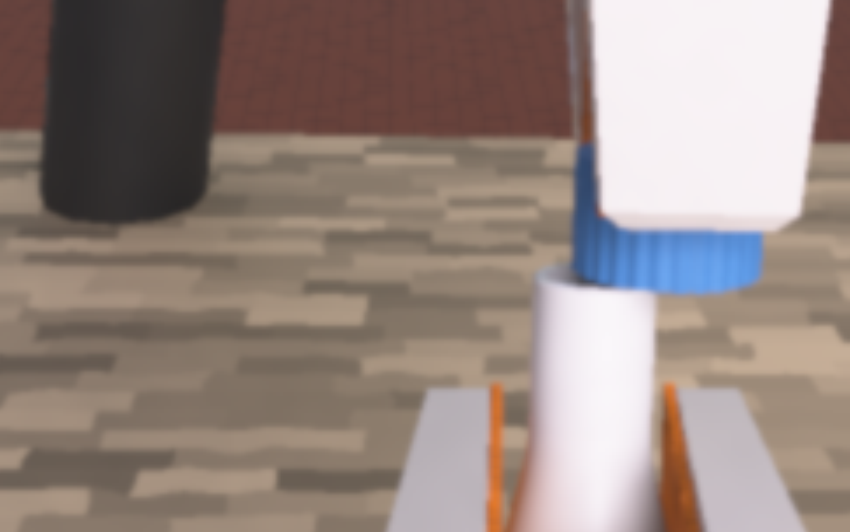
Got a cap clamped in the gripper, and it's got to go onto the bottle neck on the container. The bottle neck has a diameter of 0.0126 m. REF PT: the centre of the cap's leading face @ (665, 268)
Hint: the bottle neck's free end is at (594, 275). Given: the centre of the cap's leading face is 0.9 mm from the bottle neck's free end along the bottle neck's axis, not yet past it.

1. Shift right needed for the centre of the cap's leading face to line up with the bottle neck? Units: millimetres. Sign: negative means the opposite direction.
-7.2
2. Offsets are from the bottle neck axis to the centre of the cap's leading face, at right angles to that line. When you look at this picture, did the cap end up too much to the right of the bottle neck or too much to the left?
right
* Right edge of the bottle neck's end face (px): (656, 278)
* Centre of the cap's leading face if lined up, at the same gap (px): (594, 267)
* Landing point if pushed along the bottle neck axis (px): (665, 277)
